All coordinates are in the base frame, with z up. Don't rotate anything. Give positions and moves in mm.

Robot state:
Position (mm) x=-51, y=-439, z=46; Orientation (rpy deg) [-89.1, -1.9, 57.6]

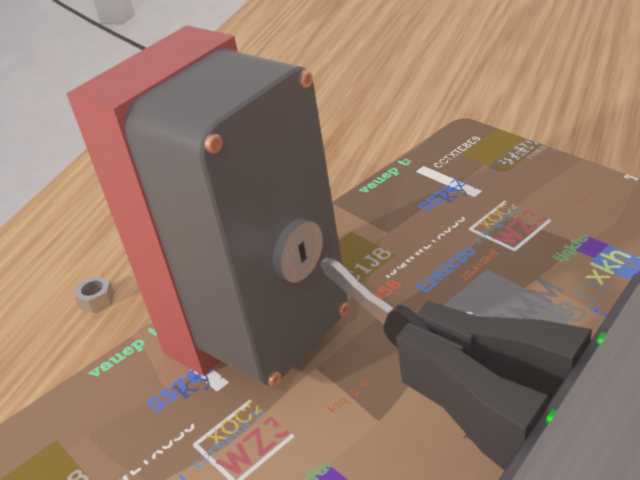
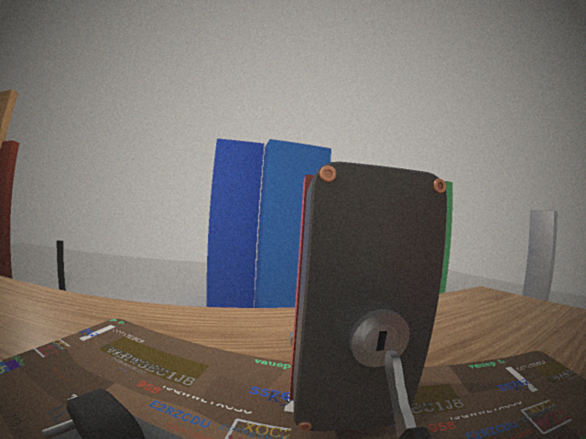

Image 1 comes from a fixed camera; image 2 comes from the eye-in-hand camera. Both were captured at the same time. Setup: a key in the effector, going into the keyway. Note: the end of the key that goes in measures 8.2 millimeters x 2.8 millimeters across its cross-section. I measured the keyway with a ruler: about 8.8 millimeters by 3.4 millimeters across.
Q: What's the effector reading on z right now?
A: 46 mm
